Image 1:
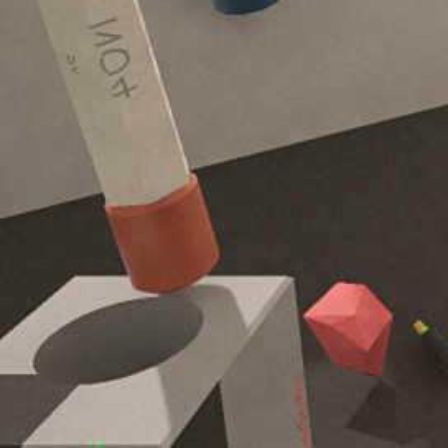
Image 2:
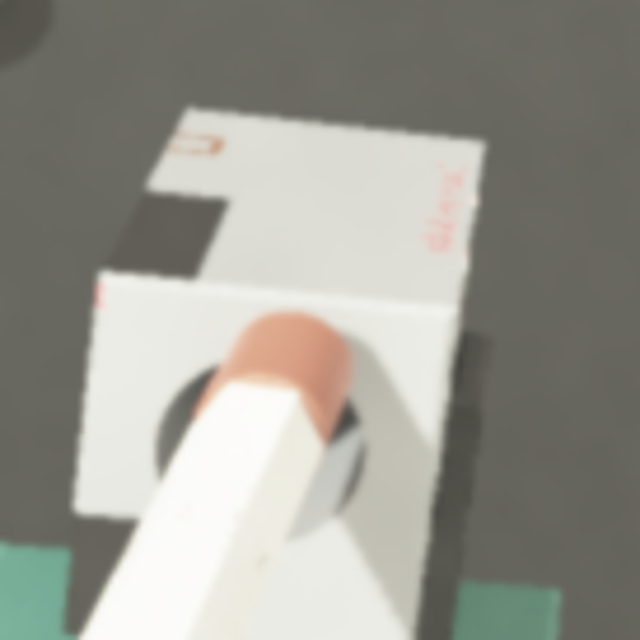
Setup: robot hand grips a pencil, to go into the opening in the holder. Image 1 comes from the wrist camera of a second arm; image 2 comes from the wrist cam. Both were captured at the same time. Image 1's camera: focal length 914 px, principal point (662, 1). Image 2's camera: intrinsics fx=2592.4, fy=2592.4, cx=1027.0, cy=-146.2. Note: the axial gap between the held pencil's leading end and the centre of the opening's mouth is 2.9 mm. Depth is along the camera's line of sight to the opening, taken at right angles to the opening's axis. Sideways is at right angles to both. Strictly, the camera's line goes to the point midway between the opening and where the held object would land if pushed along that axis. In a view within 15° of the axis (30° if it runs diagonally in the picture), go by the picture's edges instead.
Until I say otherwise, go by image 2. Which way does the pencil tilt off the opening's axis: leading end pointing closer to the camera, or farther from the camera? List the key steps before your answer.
If it were straight, the pencil would be seen about 23° from end-on
It's seen about 30° from end-on
Its rear end leans 30 - 23 = 7° farther from the camera, so its leading end points closer to the camera
=> Closer
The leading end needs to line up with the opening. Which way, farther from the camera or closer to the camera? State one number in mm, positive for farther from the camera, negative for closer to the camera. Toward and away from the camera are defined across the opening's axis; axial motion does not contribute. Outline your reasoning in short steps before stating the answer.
Image 2: leading end at (294, 360), opening at (260, 451)
Image 1: leading end at (178, 273), opening at (121, 337)
Let g be the gap along the axis, d the offset away from image 2's camera, and s the offset to the right in image 2
s ≈ 0.4 mm
In image 2 it looks -8.0 mm out along the axis: 0.42 g + 0.91 d = -8.0
In image 1 it looks 6.0 mm out along the axis: 0.87 g - 0.36 d - 0.34 s = 6.0
Solving: g = 2.9 mm, d = -10.1 mm
=> 10.1
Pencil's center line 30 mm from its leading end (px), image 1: (110, 65)
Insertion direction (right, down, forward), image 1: [0.00, 0.97, 0.24]
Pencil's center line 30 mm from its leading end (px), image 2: (204, 551)
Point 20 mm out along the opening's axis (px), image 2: (227, 557)
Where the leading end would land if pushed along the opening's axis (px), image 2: (298, 347)
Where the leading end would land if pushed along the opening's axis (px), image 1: (180, 292)
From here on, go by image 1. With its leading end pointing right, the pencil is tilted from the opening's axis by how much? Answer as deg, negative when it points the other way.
8
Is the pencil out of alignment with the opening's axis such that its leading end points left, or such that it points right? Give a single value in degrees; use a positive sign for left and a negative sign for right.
-8
